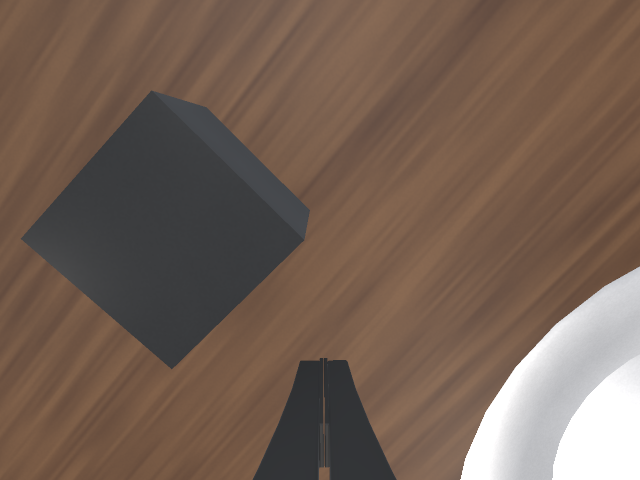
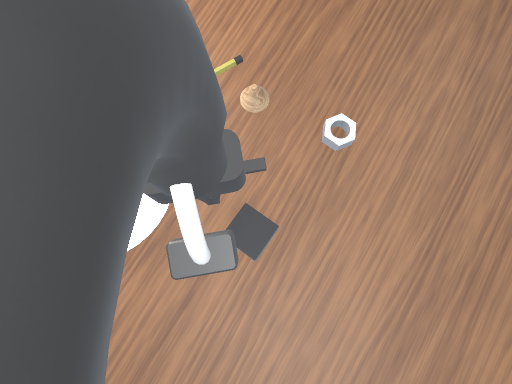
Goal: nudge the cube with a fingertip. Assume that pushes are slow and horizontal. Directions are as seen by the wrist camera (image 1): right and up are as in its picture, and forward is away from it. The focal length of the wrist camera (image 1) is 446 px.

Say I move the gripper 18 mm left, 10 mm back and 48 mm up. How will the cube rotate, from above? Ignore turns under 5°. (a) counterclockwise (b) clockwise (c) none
a

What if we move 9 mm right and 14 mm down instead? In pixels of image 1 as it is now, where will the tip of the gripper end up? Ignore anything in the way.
[354, 422]

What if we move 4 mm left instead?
[310, 375]

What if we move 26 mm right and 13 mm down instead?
[408, 418]

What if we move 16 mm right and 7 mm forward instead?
[374, 367]

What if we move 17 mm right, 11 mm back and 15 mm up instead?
[384, 332]

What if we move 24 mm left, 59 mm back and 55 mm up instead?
[184, 158]
